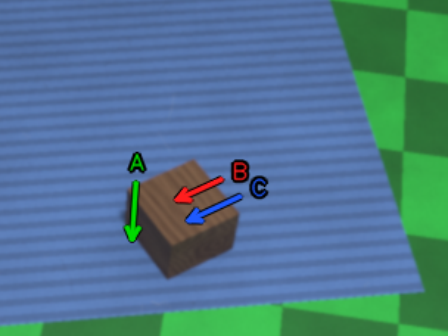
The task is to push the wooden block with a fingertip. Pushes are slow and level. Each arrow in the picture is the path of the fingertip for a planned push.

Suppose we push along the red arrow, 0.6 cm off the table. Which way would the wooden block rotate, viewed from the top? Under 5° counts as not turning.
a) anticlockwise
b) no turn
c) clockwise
a
